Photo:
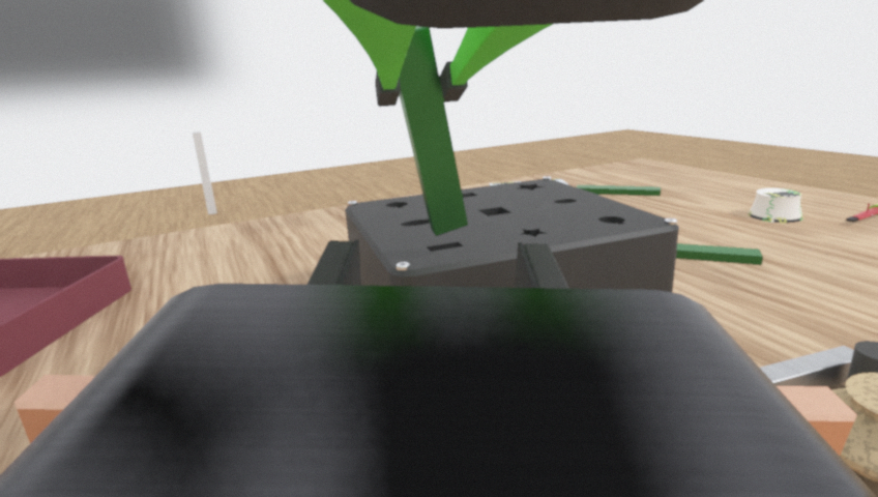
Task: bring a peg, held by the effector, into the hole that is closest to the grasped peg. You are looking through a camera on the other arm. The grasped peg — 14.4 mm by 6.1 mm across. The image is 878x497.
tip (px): [449, 228]
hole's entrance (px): [444, 246]
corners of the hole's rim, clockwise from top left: [425, 246], [458, 241], [463, 246], [430, 251]
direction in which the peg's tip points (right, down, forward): [0.19, 0.82, 0.54]
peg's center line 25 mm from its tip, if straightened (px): [447, 168]
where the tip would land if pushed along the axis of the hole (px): [451, 254]

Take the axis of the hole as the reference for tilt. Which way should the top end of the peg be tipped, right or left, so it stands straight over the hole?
It should be tipped right.

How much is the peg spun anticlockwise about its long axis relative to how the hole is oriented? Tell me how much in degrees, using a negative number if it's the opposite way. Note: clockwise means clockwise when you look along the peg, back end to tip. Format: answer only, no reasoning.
-2

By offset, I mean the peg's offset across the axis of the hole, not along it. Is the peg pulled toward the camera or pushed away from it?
pulled

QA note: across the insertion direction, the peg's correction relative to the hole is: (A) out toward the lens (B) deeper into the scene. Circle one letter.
B

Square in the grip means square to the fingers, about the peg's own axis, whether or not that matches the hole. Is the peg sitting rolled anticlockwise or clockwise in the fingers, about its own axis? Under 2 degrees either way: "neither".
anticlockwise

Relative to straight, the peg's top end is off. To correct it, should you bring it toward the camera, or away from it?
away

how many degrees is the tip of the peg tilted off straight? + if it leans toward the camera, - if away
-14°

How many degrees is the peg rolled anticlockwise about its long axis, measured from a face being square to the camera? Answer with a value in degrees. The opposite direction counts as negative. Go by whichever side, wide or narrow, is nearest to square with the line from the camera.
13

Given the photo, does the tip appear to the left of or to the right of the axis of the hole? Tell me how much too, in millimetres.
2.6 mm right
